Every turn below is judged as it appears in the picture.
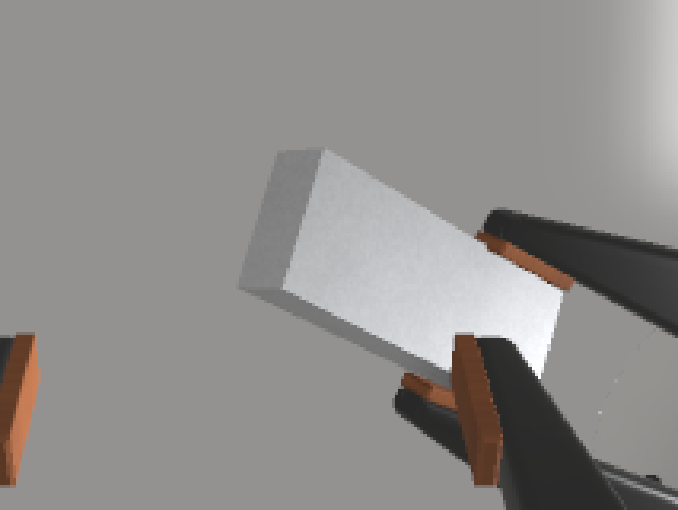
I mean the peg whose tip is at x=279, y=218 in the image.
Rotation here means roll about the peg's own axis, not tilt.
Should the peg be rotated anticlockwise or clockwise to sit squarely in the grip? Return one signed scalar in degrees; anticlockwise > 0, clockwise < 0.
-18

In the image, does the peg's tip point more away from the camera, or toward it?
toward

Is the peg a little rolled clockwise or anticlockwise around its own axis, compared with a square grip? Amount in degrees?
anticlockwise, 18°
